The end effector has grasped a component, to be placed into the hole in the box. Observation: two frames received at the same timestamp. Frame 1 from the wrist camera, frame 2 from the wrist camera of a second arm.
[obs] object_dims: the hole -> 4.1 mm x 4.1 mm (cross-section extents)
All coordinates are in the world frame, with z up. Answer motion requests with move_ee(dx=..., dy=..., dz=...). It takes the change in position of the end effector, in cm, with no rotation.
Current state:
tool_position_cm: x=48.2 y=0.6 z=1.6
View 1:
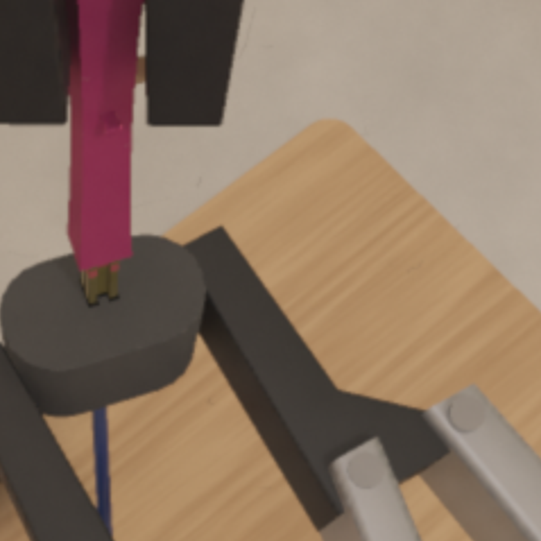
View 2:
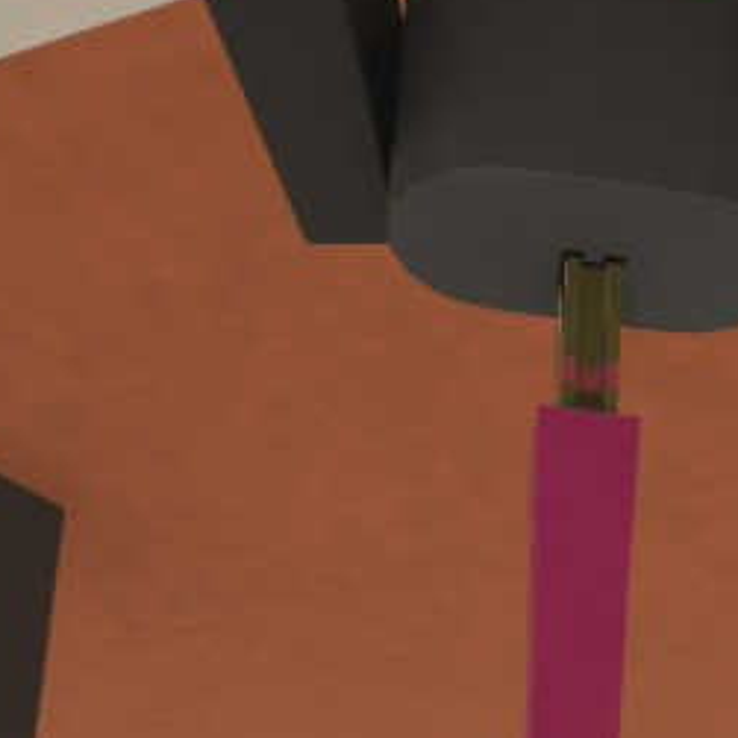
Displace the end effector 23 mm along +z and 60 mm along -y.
move_ee(dx=0.0, dy=-6.0, dz=2.3)
